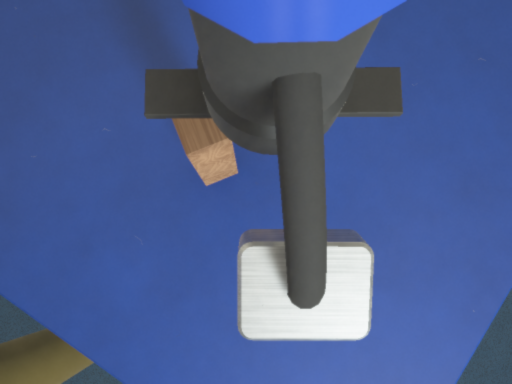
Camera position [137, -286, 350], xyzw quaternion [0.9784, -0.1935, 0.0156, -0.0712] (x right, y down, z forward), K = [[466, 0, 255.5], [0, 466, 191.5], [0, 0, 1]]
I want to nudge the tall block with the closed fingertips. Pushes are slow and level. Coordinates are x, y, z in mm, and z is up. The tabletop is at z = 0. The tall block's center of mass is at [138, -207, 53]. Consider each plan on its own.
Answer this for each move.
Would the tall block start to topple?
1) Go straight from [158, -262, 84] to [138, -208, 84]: Yes.
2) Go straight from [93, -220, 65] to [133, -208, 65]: Yes.
